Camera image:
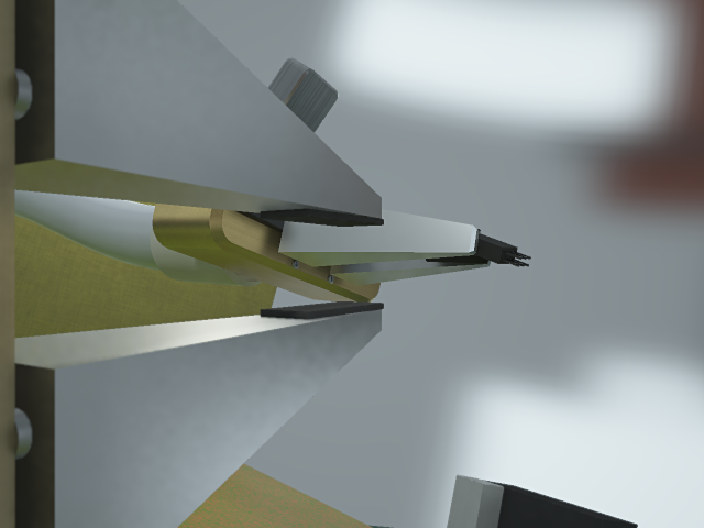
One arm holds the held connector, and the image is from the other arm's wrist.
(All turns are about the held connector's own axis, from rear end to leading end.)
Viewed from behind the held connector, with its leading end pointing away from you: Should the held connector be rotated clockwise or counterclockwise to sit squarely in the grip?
Counterclockwise
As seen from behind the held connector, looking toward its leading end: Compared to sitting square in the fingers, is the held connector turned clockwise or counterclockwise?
Clockwise
